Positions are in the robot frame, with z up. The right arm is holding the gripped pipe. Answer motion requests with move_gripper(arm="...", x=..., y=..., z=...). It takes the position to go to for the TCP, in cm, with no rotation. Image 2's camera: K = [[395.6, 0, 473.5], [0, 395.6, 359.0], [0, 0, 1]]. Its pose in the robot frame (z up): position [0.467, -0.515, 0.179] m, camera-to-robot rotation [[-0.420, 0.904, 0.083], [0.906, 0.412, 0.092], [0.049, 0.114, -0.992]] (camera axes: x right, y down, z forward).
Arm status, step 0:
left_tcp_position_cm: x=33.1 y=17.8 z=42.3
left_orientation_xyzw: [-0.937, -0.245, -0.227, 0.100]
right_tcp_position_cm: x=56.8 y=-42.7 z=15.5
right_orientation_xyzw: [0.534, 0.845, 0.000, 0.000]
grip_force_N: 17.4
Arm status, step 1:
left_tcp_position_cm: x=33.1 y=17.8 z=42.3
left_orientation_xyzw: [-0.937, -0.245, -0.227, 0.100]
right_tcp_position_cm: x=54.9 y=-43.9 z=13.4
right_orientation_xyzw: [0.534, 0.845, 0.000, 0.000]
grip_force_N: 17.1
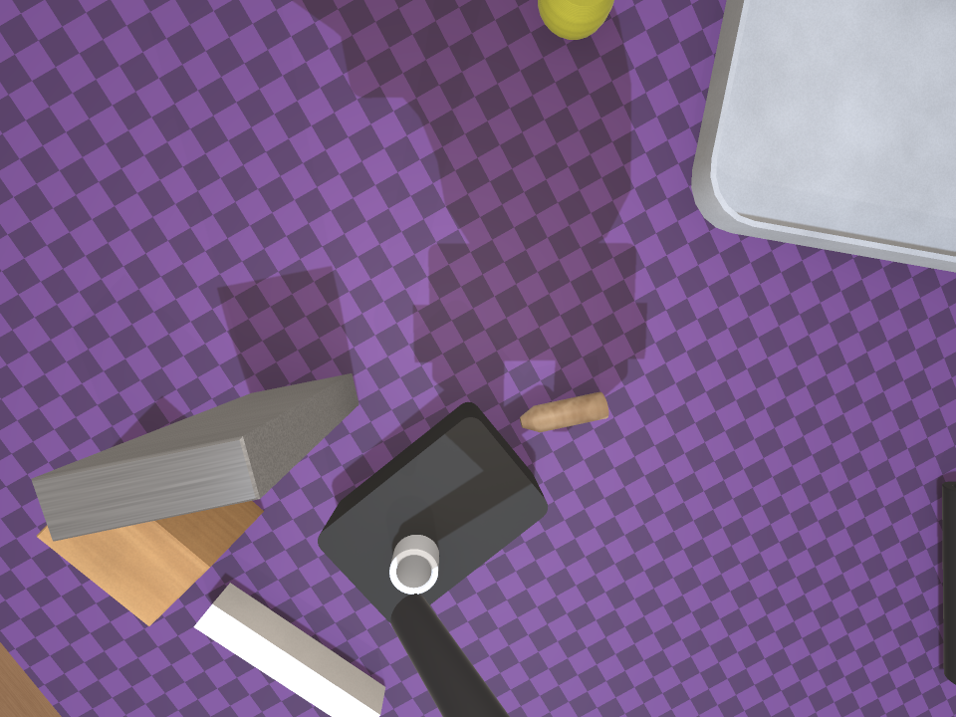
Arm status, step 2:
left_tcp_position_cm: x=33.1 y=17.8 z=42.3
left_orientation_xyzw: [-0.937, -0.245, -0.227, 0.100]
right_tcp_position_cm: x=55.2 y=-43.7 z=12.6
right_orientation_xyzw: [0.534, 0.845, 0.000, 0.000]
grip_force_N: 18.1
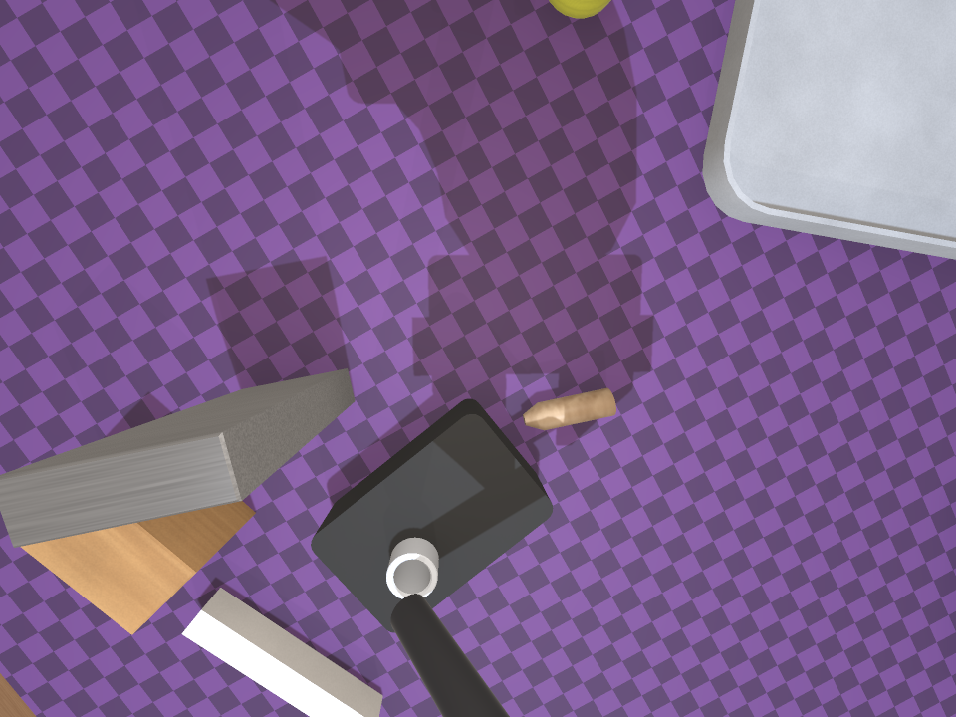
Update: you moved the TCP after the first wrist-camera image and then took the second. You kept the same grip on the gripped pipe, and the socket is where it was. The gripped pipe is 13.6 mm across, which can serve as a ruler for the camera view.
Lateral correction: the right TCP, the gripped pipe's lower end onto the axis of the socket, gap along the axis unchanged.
move_gripper(arm="right", x=54.6, y=-43.9, z=12.6)
